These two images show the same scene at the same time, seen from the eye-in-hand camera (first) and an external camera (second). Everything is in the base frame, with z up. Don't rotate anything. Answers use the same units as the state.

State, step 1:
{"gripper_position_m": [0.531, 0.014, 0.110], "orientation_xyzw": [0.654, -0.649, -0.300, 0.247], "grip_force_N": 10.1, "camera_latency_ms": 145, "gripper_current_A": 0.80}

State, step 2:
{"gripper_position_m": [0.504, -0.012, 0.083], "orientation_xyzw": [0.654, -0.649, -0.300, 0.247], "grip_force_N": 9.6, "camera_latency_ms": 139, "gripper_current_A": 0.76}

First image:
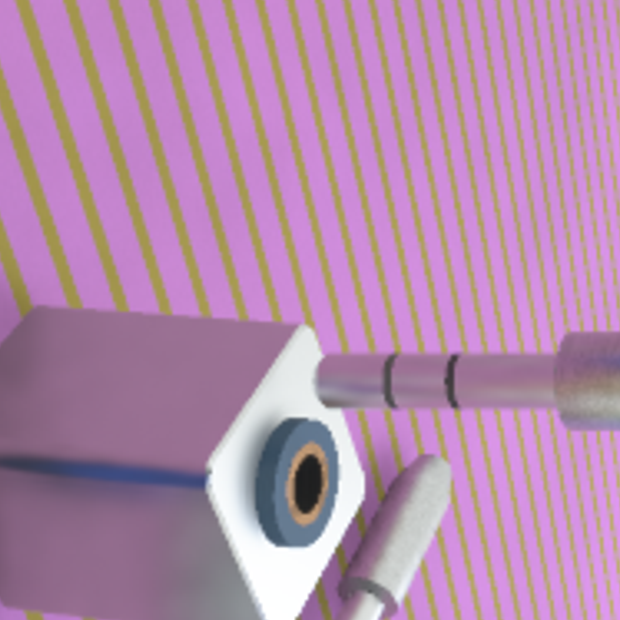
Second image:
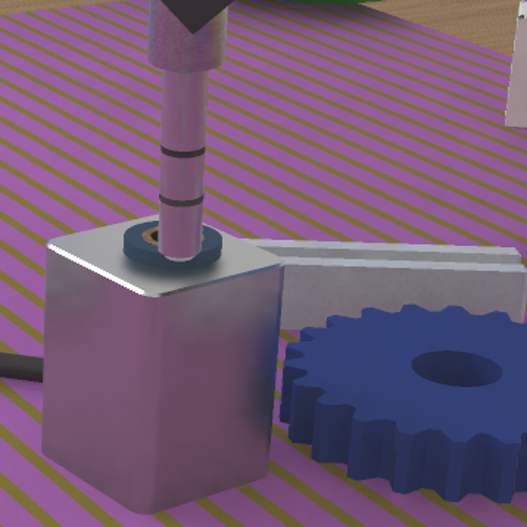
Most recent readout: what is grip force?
9.6 N

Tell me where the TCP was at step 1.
[0.531, 0.014, 0.110]

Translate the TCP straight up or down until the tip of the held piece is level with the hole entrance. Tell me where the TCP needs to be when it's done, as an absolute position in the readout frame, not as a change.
[0.504, -0.012, 0.081]
